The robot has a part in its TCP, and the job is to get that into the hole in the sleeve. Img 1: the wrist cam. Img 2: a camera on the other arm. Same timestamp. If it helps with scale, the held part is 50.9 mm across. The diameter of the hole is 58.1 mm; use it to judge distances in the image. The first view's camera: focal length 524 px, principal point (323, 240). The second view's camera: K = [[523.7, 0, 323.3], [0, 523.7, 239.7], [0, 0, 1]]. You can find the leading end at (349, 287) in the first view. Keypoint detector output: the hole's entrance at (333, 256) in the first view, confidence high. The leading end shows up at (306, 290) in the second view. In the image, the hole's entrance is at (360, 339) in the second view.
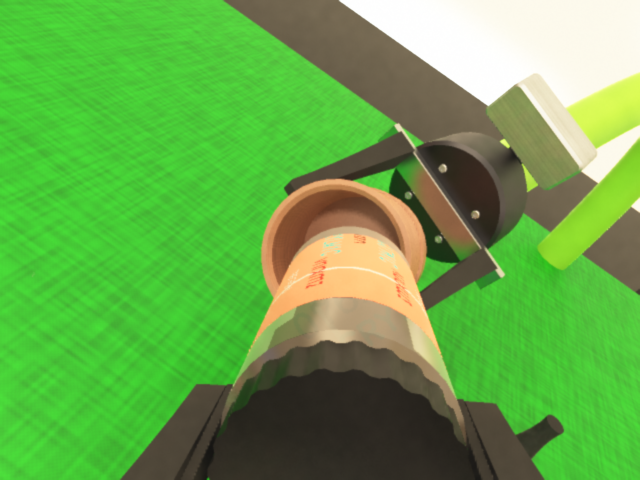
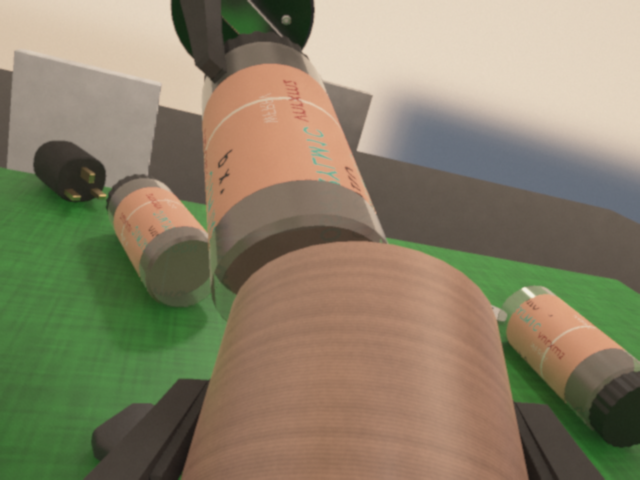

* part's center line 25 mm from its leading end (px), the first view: (348, 309)
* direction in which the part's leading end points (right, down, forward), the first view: [0.06, -0.22, 0.97]
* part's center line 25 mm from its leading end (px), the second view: (292, 229)
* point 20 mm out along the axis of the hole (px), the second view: (363, 283)
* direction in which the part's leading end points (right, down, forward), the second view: [0.19, 0.68, -0.71]
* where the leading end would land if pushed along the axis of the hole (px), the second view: (299, 331)
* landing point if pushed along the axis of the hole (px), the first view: (356, 284)
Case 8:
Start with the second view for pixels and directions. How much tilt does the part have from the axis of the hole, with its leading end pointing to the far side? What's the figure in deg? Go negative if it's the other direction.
1.2
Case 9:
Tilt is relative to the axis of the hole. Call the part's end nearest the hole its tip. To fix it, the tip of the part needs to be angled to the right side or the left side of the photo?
It needs to be angled to the left side.
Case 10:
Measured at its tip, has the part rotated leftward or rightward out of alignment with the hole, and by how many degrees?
Rightward, 16.3°
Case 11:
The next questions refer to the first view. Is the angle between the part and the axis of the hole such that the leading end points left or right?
left
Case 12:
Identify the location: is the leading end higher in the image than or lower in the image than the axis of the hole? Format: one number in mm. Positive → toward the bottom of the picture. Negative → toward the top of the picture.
11.9
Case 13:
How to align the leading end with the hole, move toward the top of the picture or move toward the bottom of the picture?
up
